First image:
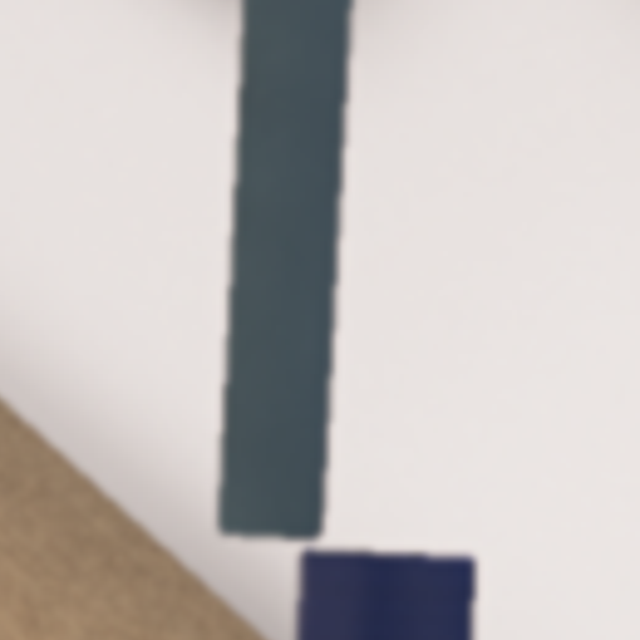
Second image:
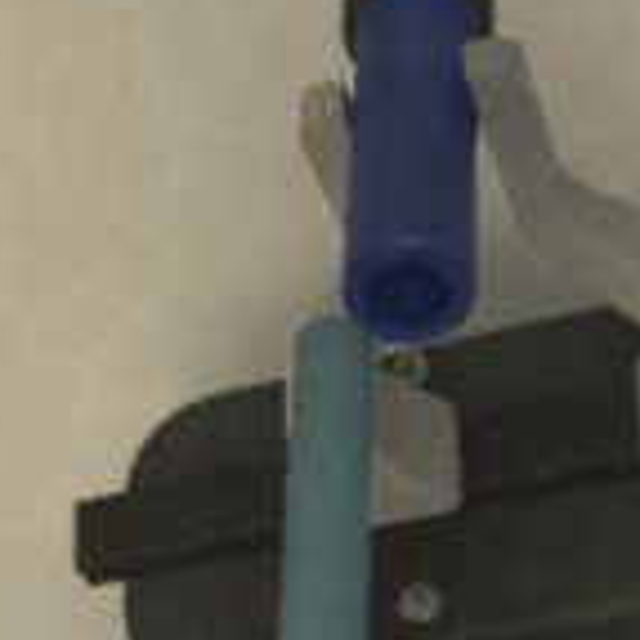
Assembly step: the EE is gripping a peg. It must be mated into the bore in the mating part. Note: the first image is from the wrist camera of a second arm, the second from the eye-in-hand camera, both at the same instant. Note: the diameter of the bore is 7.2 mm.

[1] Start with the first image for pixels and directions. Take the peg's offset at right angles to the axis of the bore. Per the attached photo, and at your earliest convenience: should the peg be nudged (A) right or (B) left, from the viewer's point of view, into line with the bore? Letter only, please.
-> A

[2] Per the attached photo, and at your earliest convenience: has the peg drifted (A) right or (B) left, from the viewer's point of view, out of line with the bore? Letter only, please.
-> B

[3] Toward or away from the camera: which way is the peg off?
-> Toward the camera

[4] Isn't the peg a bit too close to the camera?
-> Yes
